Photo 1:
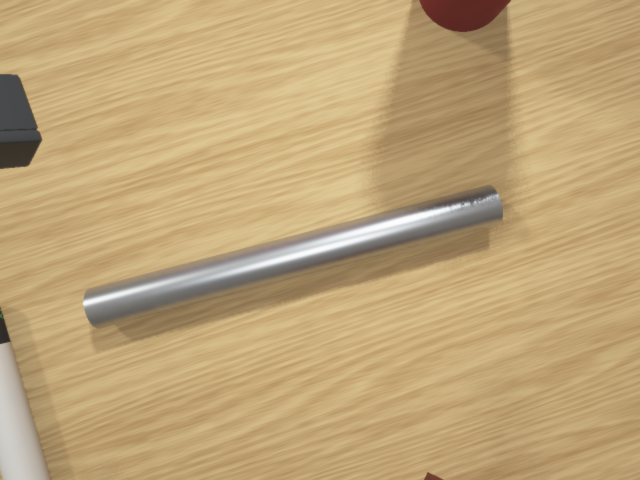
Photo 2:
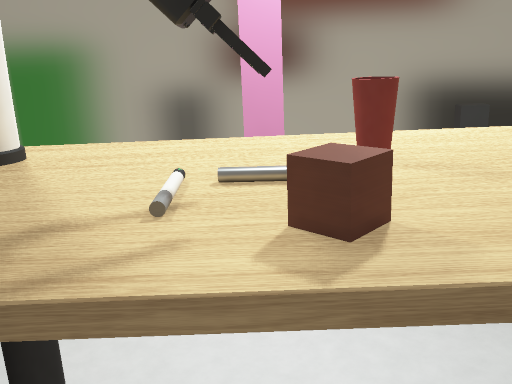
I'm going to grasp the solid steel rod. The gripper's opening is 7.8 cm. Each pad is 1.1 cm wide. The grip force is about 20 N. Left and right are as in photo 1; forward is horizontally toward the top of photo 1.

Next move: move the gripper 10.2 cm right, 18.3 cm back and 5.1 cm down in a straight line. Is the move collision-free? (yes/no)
yes
